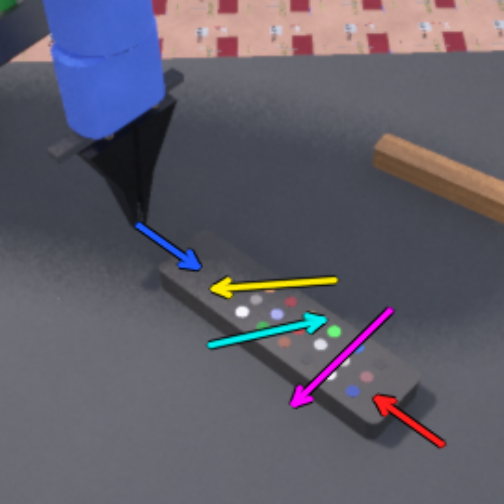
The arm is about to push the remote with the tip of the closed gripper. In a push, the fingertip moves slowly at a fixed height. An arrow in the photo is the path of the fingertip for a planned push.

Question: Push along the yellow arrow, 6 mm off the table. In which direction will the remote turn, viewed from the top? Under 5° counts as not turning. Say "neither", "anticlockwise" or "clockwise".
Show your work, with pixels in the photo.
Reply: The push goes from (334, 280) to (214, 288).
In the photo, it goes mostly left.
The center of mass is at (282, 327).
The push's line passes above the center of mass.
Pushing left, above the center of mass, turns it counterclockwise.
Answer: anticlockwise
